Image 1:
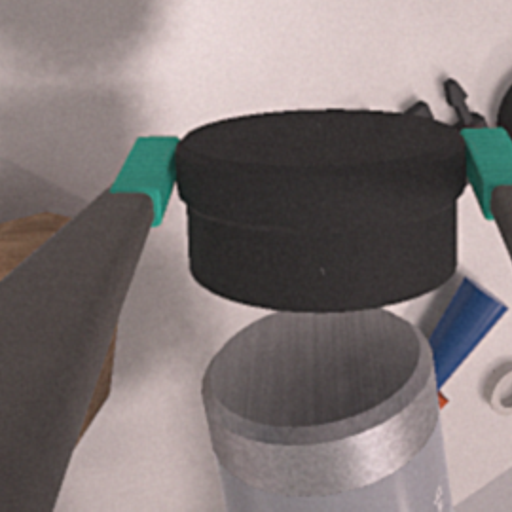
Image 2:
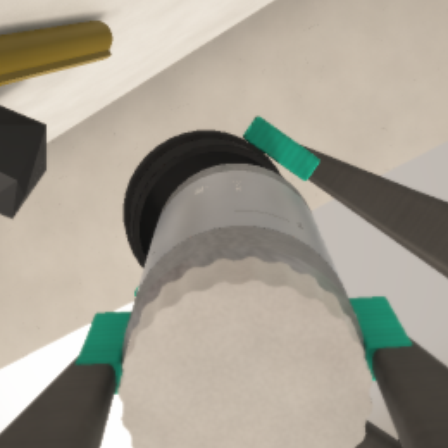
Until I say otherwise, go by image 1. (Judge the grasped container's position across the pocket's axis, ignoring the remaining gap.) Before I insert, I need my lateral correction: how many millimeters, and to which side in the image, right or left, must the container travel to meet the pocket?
2 mm, right

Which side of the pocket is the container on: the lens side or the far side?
the lens side

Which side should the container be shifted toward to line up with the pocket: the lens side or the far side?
the far side

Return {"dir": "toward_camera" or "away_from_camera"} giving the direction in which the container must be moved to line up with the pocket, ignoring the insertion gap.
{"dir": "away_from_camera"}

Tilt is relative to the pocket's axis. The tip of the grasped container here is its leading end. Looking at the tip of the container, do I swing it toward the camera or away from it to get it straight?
Away

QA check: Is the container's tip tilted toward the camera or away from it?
The tip is tilted 7° toward the camera.

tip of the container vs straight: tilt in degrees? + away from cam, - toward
-7°

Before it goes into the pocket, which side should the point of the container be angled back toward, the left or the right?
It should be angled back toward the right.
